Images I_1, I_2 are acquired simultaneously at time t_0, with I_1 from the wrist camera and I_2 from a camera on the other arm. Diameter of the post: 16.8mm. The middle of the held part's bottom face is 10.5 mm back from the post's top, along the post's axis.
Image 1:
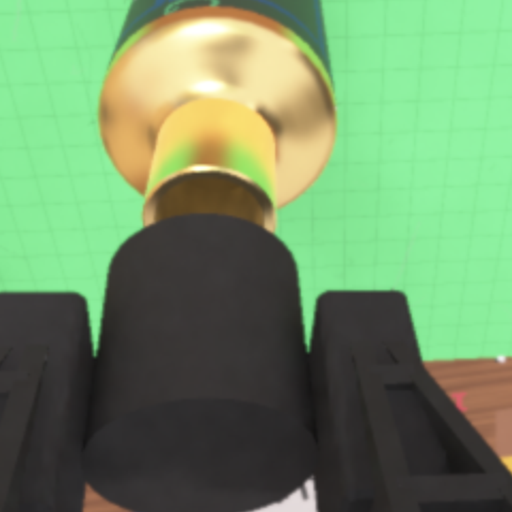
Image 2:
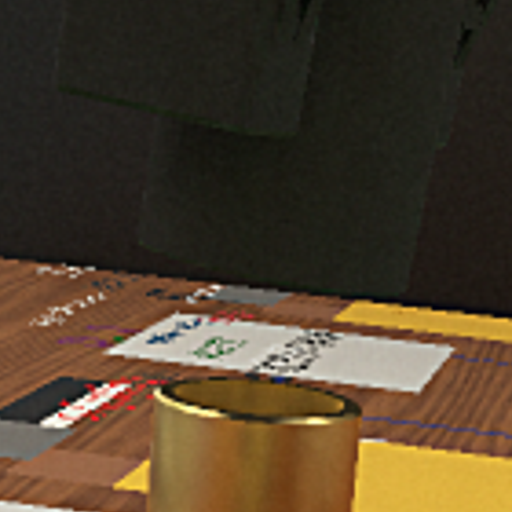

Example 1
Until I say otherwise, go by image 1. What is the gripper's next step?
Tilt the held part's back end 4° left and 5° closer to the camera, pivoting on its leading end. Then guide it straight on.
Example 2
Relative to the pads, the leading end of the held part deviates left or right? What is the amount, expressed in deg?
0°
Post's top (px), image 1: [209, 222]
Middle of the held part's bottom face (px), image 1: [204, 280]
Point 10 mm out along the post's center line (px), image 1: [204, 277]
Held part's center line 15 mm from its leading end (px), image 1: [203, 393]
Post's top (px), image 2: [259, 397]
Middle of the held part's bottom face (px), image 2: [271, 266]
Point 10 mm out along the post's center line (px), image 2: [269, 272]
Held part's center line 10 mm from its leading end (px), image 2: [295, 138]
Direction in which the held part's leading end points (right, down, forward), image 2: [-0.19, 0.94, 0.29]
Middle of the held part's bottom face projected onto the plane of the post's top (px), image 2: [260, 397]
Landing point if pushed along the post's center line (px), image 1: [209, 223]
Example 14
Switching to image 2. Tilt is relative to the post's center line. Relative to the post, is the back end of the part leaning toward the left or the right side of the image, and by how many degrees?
Toward the right side, 6 degrees
